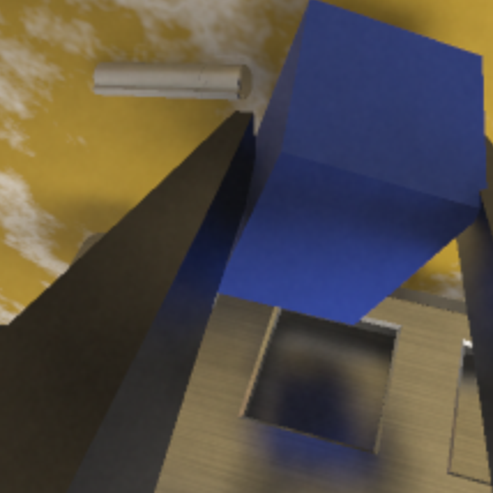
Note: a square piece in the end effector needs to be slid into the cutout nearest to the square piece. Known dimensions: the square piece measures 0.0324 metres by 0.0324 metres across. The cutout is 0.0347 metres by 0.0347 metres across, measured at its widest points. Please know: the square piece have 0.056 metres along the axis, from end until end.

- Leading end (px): (295, 244)
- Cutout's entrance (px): (323, 369)
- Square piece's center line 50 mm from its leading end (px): (378, 121)
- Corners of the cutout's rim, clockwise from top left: (280, 300), (397, 327), (374, 450), (242, 414)
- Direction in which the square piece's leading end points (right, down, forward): [-0.29, 0.47, 0.83]
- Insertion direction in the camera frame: [0.00, 0.62, 0.78]
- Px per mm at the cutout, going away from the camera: 3.5
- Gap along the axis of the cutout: 39.0 mm
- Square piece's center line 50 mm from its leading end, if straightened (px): (291, 79)
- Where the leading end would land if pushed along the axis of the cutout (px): (297, 322)
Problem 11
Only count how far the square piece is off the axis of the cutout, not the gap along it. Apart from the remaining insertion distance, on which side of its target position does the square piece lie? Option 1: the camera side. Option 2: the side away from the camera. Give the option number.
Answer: 2
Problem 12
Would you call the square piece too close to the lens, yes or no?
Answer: No
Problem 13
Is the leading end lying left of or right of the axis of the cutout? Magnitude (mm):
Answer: Left, 7.3 mm
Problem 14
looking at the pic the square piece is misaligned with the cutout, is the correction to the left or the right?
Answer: to the right
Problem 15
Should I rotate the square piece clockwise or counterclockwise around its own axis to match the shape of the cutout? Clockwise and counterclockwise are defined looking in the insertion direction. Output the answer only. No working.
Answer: Clockwise
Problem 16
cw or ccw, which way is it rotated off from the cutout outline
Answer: ccw
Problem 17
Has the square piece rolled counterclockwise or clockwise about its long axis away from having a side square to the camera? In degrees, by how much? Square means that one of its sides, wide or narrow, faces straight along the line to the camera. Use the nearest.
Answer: Counterclockwise, 22°
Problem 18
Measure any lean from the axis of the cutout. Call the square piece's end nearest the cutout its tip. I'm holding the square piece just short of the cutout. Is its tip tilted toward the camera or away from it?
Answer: Away from the camera.
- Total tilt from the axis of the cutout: 19°
